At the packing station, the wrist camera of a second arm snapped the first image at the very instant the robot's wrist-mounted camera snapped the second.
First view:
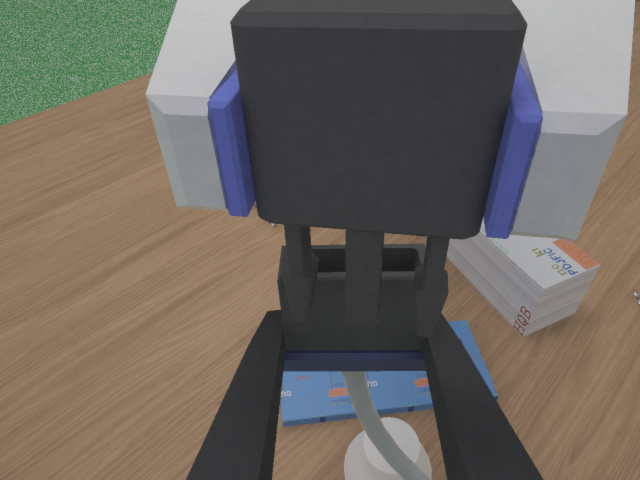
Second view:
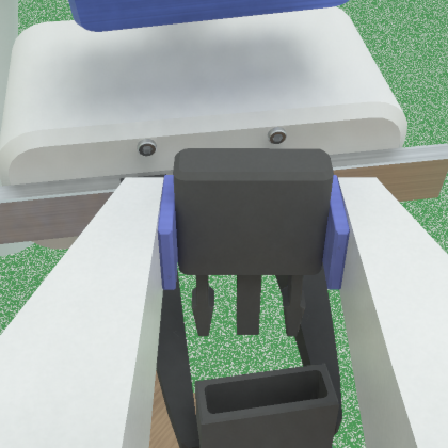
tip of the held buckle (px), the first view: (363, 314)
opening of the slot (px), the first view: (353, 259)
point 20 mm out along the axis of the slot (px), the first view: (355, 156)
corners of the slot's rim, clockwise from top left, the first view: (289, 249), (417, 247), (422, 271), (286, 272)
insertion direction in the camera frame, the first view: [0.03, 0.77, 0.63]
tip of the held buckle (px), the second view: (247, 325)
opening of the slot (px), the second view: (266, 391)
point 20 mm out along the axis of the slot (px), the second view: (270, 319)
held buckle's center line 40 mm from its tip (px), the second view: (252, 165)
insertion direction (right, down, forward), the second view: [0.00, 0.81, 0.59]
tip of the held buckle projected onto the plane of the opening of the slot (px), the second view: (247, 331)
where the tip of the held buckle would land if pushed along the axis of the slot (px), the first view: (362, 323)

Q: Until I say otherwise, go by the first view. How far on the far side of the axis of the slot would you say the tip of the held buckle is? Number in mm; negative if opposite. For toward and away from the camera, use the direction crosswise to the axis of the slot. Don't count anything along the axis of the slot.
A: -14.0

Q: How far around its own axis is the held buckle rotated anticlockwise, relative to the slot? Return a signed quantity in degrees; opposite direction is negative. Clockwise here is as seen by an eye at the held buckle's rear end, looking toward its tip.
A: -9

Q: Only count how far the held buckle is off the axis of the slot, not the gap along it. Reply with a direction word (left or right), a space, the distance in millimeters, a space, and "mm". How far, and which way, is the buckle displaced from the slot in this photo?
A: right 1.7 mm

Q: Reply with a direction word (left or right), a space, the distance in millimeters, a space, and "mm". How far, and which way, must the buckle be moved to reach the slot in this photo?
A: left 1.7 mm

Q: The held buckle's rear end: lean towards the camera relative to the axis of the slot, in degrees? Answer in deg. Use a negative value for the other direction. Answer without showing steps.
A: 0

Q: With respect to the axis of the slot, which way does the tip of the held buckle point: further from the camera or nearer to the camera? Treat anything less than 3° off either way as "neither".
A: neither

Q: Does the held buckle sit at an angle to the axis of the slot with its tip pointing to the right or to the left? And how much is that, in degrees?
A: 0°
